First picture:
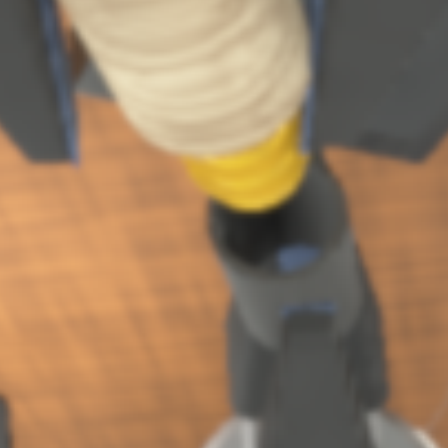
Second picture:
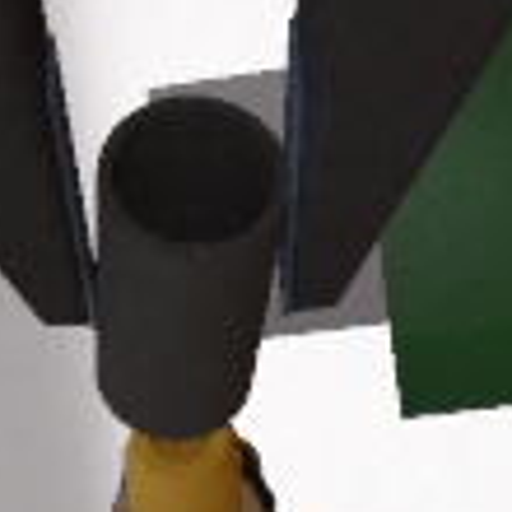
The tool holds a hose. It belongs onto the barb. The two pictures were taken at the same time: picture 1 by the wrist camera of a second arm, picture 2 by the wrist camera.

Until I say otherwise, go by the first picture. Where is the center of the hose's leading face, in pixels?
[276, 213]

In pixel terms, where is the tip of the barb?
[255, 162]

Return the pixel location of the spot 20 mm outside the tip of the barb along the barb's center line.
[285, 233]

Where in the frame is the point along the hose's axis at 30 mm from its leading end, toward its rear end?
[296, 285]

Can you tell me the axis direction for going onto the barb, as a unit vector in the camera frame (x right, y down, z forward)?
[-0.24, -0.37, -0.90]

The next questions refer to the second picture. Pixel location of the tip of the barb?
[179, 436]

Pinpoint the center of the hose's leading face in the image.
[174, 370]

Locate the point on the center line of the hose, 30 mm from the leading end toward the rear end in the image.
[190, 209]

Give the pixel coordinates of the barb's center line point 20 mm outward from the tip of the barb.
[171, 338]

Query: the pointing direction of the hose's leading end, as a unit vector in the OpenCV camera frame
[-0.06, 0.43, 0.90]

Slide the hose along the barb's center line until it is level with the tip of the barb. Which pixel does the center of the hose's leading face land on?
[180, 437]

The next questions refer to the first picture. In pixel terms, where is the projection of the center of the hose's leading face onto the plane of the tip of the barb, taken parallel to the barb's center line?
[254, 162]

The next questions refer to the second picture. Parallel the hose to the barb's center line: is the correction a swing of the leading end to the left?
no

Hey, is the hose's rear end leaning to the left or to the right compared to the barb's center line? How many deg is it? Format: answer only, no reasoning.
right, 5°

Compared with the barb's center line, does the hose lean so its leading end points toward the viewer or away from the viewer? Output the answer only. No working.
away

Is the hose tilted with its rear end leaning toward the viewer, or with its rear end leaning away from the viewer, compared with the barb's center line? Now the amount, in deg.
toward, 4°
